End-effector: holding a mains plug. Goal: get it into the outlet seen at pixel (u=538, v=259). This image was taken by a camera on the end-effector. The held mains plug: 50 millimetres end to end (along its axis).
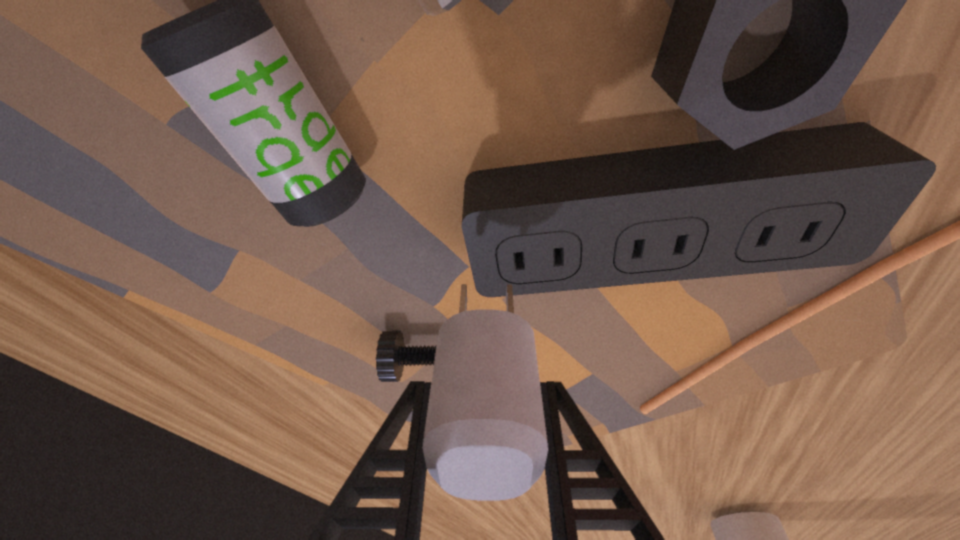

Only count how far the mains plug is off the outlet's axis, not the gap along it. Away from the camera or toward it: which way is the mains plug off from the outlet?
toward
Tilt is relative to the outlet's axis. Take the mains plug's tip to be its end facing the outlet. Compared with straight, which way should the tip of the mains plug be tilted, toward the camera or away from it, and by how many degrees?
Toward the camera, 6.4°
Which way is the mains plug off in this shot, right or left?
It's off to the left.
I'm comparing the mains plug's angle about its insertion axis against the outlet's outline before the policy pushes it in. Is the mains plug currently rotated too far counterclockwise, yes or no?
No.
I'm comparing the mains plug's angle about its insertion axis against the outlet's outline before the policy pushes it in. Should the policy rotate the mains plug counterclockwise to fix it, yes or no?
Yes.
